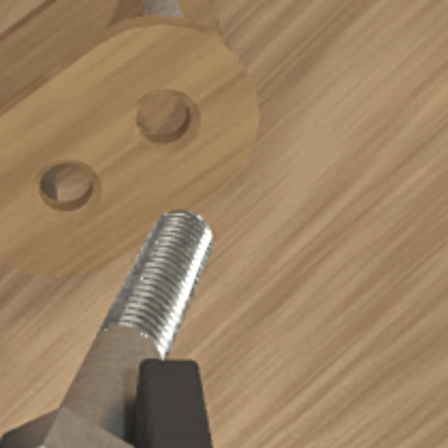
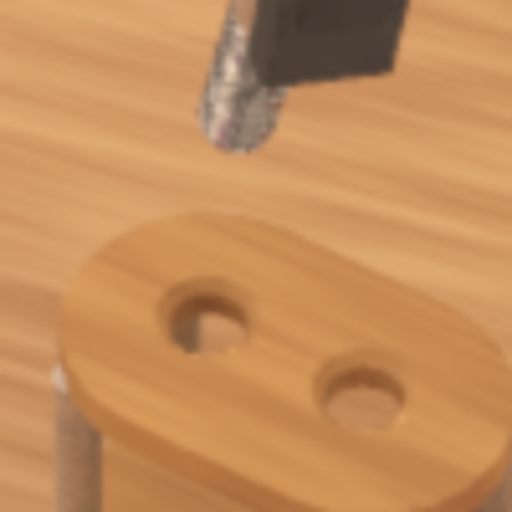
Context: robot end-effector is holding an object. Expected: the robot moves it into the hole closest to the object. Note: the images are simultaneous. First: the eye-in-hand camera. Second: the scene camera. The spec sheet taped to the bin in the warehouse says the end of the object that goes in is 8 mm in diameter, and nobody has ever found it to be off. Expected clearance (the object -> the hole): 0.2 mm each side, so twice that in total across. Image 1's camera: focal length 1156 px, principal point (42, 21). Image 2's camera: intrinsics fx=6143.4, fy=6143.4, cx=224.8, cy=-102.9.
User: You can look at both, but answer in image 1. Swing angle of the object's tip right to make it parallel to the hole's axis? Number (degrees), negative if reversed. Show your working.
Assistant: Tip at (183, 236)
30 mm back along its center line: (119, 372)
If it were straight, that would be at (225, 384)
The difference has a component of 97.9 px left
At about 9.73 px/mm, that's 97.9 / 9.73 = 10.1 mm
Its tail end leans asin(10.1 / 30) = 20° that way, so its tip points right
Answer: -20
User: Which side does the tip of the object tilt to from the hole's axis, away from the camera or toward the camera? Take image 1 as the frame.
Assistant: Away
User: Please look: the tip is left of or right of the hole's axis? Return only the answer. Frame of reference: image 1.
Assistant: Left
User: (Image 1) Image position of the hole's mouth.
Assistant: (164, 122)
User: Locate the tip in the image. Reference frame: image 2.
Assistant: (236, 118)
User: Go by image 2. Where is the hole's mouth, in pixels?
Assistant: (208, 316)
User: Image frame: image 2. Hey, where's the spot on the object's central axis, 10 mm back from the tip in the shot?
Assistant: (249, 78)
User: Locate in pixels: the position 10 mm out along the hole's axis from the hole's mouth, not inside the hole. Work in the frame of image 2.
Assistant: (209, 250)
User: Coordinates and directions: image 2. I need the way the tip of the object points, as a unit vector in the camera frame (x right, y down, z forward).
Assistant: [-0.12, 0.43, 0.90]
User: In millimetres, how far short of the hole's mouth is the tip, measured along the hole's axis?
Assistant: 30.1 mm
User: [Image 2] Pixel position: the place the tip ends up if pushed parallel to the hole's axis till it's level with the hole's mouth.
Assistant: (233, 320)
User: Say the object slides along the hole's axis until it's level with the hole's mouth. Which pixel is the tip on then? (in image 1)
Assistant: (154, 135)
